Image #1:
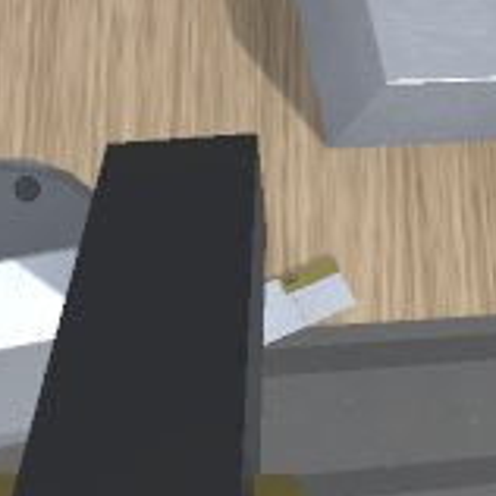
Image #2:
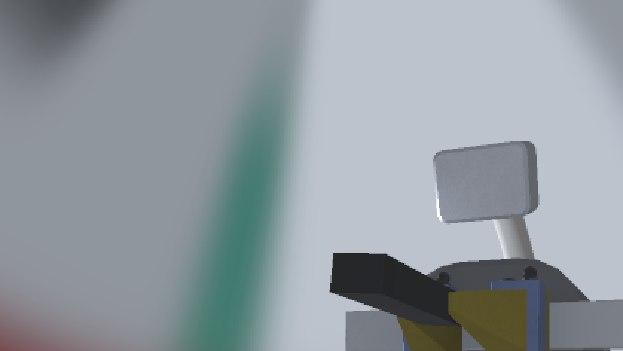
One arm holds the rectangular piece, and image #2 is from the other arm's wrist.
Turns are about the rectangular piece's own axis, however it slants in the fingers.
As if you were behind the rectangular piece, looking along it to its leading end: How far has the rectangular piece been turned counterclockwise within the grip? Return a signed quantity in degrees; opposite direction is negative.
4.7
